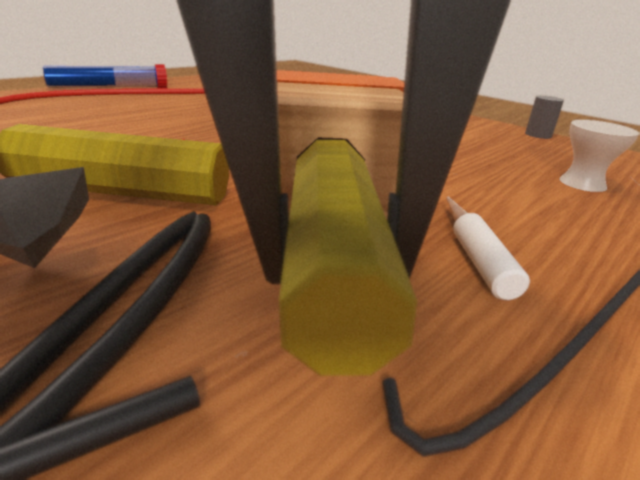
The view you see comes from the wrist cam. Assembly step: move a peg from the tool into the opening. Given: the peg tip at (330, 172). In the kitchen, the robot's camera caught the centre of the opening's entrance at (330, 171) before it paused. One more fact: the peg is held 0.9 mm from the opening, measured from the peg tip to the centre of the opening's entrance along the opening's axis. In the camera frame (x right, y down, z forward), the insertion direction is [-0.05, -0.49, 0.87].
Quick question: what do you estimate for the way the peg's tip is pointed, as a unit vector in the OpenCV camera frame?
[-0.01, -0.44, 0.90]
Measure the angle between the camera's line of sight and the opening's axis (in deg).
21°
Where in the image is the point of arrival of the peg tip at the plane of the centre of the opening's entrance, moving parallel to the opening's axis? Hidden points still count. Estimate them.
(329, 171)
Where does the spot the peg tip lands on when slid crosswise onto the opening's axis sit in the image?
(330, 172)
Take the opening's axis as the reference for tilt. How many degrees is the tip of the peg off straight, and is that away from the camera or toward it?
4°, away from the camera
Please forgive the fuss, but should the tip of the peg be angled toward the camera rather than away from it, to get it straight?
Yes
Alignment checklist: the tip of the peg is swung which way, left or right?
right
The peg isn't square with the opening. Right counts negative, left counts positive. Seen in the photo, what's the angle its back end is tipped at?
2°
